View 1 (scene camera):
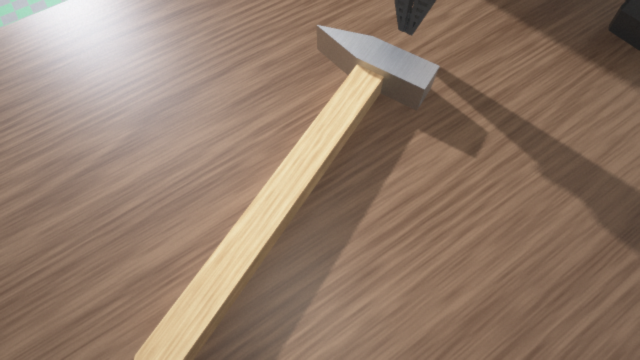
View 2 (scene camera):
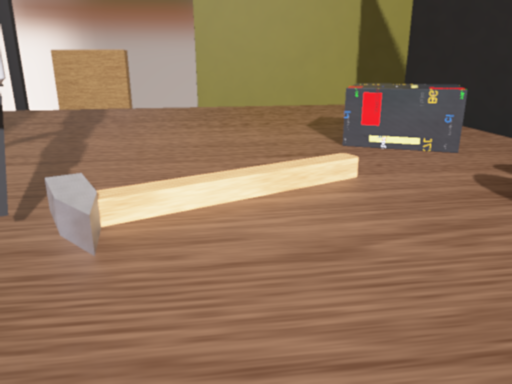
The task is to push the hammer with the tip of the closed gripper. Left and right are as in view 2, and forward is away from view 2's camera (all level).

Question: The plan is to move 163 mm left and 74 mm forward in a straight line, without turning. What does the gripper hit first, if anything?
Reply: The dumbbell
